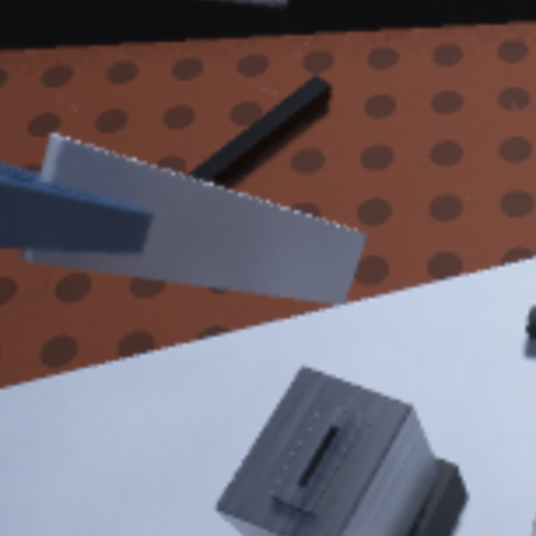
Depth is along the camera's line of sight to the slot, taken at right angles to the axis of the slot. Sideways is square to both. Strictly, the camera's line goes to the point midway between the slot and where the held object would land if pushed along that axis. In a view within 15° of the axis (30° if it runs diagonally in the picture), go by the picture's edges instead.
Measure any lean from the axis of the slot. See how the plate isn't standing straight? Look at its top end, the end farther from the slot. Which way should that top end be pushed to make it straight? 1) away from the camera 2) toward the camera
1

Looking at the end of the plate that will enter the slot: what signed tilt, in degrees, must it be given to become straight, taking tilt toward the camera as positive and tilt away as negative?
21.3°

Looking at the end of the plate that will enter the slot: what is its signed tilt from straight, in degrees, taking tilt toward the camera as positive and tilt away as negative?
-21.3°

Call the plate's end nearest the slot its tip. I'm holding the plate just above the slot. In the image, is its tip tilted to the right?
Yes

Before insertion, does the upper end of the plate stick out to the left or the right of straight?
left

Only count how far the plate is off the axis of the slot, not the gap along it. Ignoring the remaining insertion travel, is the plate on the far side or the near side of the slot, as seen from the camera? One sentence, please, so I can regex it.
It is on the far side.

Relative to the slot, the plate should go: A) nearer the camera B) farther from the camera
A

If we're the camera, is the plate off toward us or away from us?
away from us

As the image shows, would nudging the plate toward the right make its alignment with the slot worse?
Yes
